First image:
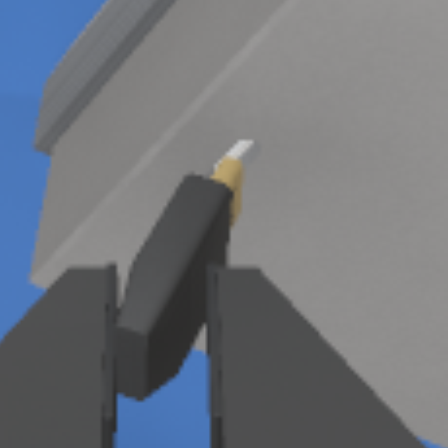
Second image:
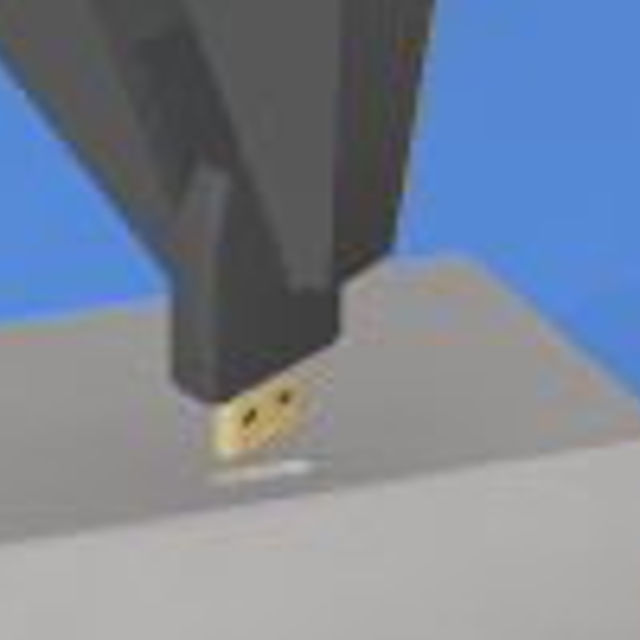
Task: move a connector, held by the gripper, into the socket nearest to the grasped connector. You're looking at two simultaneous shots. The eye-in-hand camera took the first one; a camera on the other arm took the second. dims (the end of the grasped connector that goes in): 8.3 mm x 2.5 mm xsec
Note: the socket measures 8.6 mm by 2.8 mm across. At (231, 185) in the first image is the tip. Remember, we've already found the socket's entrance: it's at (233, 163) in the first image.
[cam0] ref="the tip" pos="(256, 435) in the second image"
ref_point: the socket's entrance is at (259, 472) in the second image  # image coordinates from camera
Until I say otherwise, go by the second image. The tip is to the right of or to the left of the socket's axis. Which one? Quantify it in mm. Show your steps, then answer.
Tip at (256, 435), socket at (259, 472)
Gap along the axis ≈ 3.0 mm
Pushed straight in, it lands at (260, 472)
Its miss has a component of 0.3 px to the right
Scale that way ≈ 12.76 px/mm
Offset = 0.3 / 12.76 = 0.0 mm
Final answer: 0.0 mm

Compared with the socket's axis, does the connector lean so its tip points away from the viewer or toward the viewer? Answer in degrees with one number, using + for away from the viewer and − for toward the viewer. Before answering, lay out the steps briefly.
If it were straight, the connector would be seen about 73° from end-on
It's seen about 54° from end-on
Its tail end leans 73 - 54 = 19° toward the viewer, so its tip points away from the viewer
Final answer: 19

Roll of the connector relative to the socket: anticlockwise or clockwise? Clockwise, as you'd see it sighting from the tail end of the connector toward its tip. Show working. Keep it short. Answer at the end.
Across its tip, its midline runs from (218, 456) to (293, 414)
Matched to the socket, that would run from (205, 442) to (306, 428)
So it's rolled about 30° anticlockwise
Final answer: anticlockwise
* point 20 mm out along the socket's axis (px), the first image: (220, 321)
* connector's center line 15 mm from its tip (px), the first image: (176, 281)
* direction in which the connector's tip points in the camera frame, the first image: [0.36, -0.57, 0.74]
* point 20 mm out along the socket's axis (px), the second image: (233, 224)
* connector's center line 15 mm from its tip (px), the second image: (256, 274)
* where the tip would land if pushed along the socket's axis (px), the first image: (233, 163)
